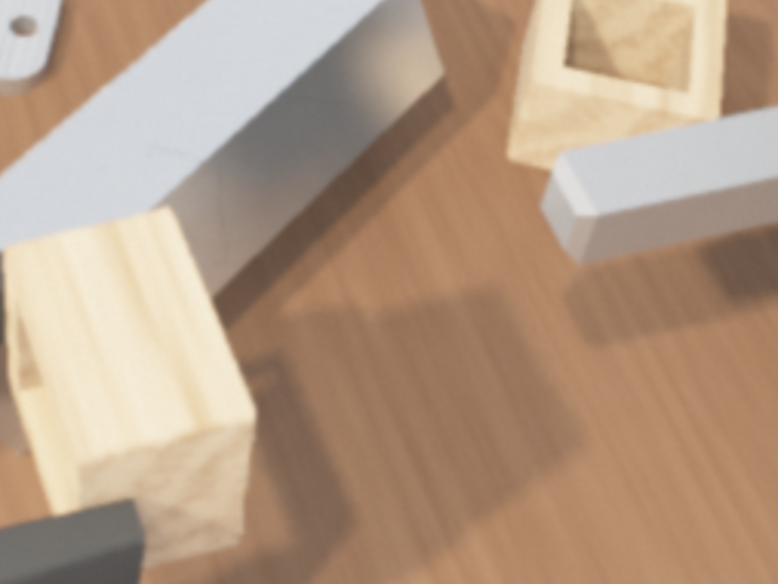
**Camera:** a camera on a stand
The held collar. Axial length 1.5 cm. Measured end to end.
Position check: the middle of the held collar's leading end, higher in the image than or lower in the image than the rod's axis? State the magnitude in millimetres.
8 mm lower

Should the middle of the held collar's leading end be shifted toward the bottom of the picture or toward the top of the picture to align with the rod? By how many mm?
8 mm up

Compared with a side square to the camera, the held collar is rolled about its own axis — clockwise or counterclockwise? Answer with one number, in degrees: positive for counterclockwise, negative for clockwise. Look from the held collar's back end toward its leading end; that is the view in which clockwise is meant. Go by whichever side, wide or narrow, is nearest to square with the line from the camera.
31

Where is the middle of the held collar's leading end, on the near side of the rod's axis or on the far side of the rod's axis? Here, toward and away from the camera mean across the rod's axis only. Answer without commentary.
near side

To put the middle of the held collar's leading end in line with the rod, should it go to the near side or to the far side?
far side

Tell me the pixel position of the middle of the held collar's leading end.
[205, 376]

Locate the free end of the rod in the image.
[558, 211]

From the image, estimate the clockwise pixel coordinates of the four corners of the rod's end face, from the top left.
[552, 171], [577, 215], [564, 250], [540, 206]

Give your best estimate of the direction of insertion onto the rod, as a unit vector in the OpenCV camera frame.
[0.97, -0.18, 0.19]

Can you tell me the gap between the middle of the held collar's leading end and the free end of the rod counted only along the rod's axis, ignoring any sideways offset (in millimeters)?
41

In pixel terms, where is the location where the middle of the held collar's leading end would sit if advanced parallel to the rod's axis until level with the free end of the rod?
[630, 281]

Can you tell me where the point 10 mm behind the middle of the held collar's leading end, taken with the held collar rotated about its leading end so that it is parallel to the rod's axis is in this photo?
[96, 400]
